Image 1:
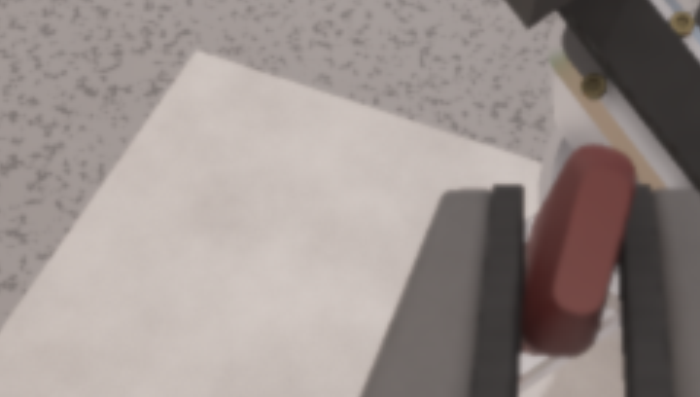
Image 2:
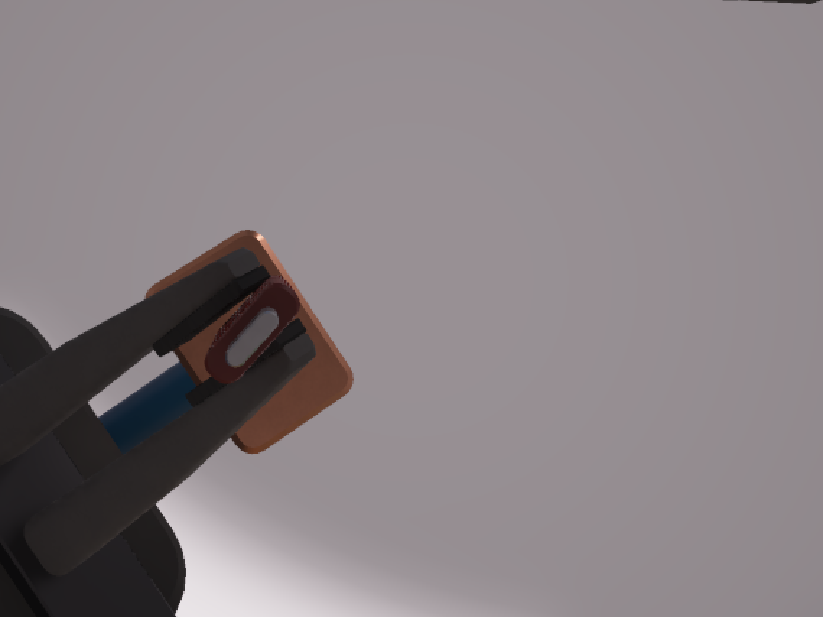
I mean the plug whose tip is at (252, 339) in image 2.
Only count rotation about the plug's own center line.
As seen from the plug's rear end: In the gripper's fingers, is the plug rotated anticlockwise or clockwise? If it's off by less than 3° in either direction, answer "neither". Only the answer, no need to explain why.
clockwise
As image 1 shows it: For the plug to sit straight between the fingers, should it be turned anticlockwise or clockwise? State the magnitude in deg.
15° anticlockwise
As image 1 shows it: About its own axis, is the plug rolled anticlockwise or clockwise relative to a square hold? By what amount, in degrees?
15° clockwise
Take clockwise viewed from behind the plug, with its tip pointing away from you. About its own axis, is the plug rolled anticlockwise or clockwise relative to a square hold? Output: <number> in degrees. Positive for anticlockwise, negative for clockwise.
-15
